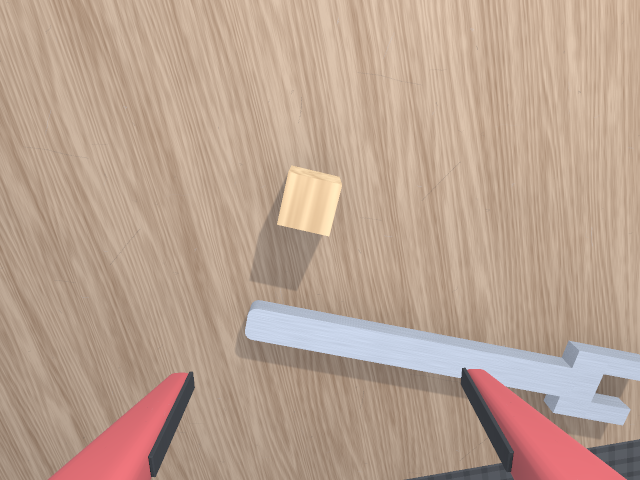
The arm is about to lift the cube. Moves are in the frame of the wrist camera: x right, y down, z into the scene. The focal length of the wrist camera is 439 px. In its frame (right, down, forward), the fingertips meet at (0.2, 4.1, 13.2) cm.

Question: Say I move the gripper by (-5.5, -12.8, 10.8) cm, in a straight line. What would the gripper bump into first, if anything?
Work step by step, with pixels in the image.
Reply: Path of the gripper's tip: (327, 377) to (222, 80)
Height above the table: 13.2 cm to -0.8 cm
After 16.8 cm, a finger hits the table at (302, 93).
Answer: The table

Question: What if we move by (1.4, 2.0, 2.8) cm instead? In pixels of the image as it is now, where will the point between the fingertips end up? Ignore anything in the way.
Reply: (365, 408)

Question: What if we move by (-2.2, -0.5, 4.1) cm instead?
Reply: (269, 330)
